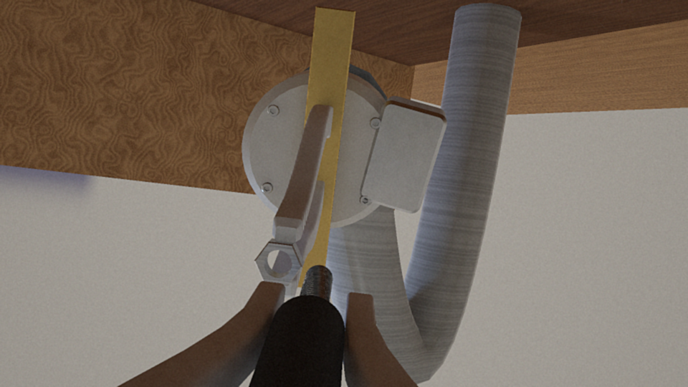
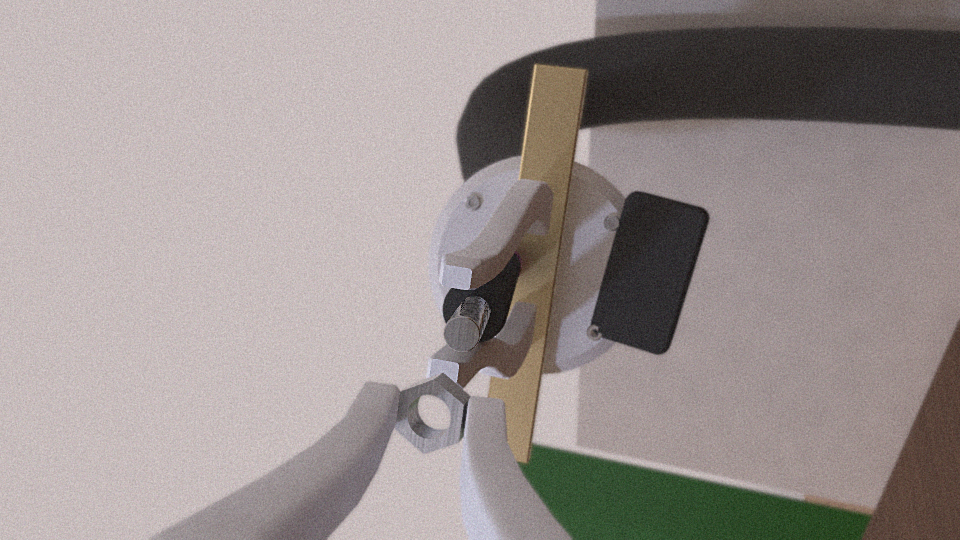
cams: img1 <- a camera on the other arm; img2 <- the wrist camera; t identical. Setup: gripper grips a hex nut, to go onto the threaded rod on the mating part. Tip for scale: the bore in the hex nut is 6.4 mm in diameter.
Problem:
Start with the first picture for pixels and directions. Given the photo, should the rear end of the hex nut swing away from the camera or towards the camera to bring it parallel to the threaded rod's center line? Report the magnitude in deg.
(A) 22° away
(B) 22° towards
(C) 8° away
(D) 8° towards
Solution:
D
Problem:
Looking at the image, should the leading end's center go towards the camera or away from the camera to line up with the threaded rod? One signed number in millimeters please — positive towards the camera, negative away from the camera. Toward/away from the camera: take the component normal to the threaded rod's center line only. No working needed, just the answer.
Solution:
+3.1
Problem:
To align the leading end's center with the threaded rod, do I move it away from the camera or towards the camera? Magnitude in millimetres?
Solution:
3.1 mm towards
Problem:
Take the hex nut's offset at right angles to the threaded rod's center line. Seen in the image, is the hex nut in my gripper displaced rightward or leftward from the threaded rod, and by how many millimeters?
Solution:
Leftward, 9.4 mm
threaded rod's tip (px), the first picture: (319, 277)
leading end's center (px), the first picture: (278, 264)
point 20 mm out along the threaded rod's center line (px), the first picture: (325, 247)
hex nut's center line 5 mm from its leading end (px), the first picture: (281, 259)
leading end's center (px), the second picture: (438, 408)
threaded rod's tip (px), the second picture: (461, 334)
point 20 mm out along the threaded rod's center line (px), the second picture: (445, 363)
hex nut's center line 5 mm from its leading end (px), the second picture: (428, 417)
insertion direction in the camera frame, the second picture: [0.08, -0.11, 0.99]
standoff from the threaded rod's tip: 8.2 mm
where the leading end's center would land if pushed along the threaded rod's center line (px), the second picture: (445, 393)
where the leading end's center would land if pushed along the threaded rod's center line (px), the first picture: (272, 277)
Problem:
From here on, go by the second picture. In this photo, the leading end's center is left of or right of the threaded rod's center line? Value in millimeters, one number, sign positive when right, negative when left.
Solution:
-2.6
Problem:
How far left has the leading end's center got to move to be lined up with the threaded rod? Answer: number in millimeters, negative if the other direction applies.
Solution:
-2.6
